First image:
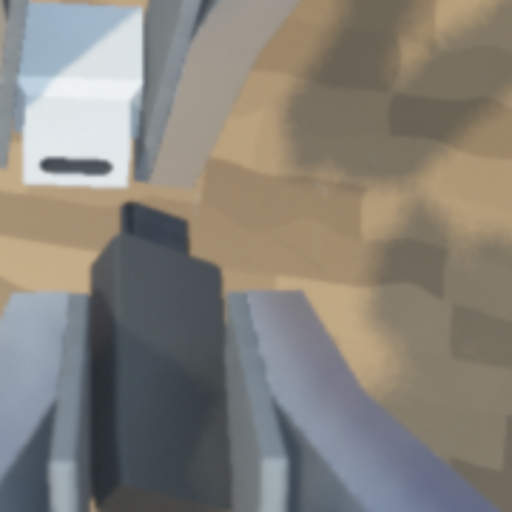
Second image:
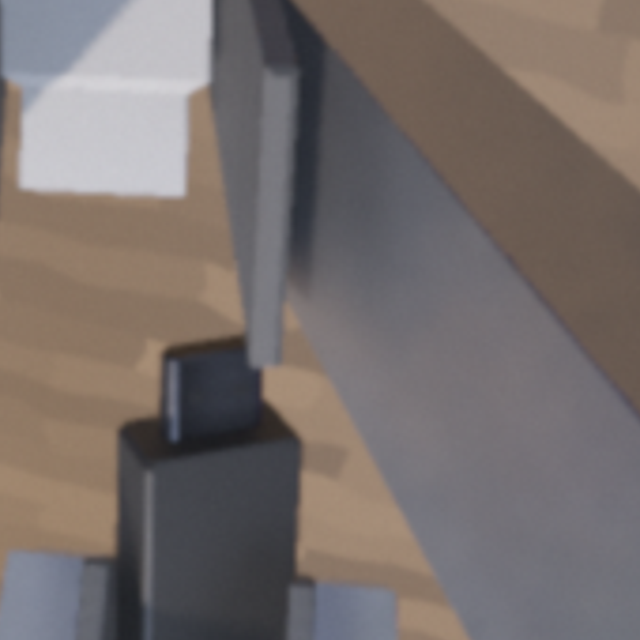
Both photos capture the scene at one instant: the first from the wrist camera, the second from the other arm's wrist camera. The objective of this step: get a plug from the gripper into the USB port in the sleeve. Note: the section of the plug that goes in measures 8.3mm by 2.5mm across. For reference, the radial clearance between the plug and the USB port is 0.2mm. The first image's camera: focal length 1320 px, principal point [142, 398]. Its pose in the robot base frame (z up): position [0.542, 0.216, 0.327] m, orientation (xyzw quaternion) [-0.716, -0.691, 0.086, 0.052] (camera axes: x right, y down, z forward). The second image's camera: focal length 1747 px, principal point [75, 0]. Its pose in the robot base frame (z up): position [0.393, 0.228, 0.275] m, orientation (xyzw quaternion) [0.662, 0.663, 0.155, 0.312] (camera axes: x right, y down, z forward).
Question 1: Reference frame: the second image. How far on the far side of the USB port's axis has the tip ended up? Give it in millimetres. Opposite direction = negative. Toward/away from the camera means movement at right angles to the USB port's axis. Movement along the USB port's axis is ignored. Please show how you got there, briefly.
The second image: tip at [213, 345], USB port at [105, 176]
The first image: tip at [154, 215], USB port at [76, 166]
Let g be the gap along the axis, d the offset away from the second image's camera, and s the offset to the right in the second image
s ≈ 8.4 mm
In the second image it looks 12.4 mm out along the axis: 0.92 g - 0.38 d + 0.01 s = 12.4
In the first image it looks 5.0 mm out along the axis: 0.73 g + 0.68 d + 0.03 s = 5.0
Solving: g = 11.3 mm, d = -5.1 mm
=> -5.1
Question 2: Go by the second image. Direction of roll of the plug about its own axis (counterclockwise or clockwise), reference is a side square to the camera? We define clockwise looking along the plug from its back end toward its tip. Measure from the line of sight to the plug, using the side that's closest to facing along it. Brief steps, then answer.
Across its tip, its midline runs from [162, 353] to [263, 337]
Square to the camera, that would run from [158, 342] to [268, 348]
So it's rolled about 24° clockwise
=> Clockwise
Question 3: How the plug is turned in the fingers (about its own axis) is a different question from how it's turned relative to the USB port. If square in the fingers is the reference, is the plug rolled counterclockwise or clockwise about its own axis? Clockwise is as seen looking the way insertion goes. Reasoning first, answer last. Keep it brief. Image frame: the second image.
Across its tip, its midline runs from [162, 353] to [263, 337]
Square in the fingers, that would run from [158, 340] to [268, 350]
So it's rolled about 28° clockwise
=> Clockwise
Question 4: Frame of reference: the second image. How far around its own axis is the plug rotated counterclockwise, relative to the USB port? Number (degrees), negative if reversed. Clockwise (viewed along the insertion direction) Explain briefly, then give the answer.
Across its tip, its midline runs from [162, 353] to [263, 337]
Matched to the USB port, that would run from [158, 342] to [268, 348]
So it's rolled about 24° clockwise
=> -24
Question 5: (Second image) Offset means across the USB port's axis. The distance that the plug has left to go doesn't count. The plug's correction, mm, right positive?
-8.4 mm
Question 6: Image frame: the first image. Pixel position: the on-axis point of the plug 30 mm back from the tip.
[160, 451]
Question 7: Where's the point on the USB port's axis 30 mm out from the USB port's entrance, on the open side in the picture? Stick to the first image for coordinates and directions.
[70, 380]
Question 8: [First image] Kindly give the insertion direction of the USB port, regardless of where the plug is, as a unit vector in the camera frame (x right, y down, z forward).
[-0.01, -0.84, 0.55]
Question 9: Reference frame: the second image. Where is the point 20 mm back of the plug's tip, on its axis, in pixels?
[205, 577]
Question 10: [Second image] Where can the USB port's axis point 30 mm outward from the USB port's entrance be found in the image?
[99, 520]
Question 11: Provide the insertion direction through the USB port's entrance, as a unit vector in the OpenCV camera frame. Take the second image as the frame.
[0.01, -0.96, -0.29]
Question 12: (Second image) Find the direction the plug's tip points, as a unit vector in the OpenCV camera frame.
[0.01, -0.96, -0.28]
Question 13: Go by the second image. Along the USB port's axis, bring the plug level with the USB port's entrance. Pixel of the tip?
[218, 206]
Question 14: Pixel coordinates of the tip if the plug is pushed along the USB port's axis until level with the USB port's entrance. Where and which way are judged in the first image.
[153, 140]
